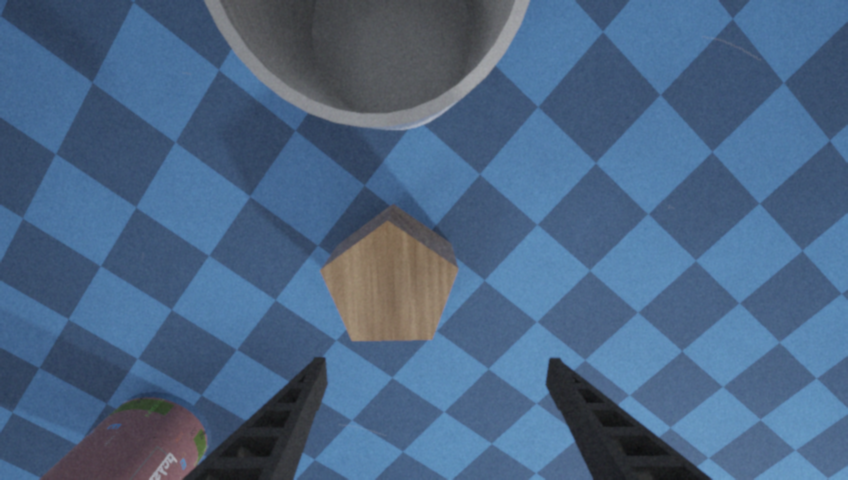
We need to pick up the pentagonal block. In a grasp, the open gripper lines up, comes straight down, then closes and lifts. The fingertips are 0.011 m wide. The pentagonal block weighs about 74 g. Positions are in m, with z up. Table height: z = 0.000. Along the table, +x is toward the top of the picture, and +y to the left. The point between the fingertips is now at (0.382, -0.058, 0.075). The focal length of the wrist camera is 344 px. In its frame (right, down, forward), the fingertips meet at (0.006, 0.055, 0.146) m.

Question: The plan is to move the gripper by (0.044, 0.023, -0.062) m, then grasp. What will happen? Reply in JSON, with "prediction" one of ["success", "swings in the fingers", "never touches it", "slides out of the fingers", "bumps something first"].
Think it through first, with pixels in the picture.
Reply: Open fingertips: (306, 231) and (474, 233)
Their height above the table: 0.013 m
Way in: clear.
The fingers overlap it by 0.027 m from their tips.
They meet a corner or a slope.
That's too steep for friction to hold.
Answer: {"prediction": "slides out of the fingers"}

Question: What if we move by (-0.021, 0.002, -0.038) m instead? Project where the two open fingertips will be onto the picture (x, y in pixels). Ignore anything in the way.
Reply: (343, 356) and (513, 357)

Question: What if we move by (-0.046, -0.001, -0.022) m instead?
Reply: (345, 418) and (523, 418)
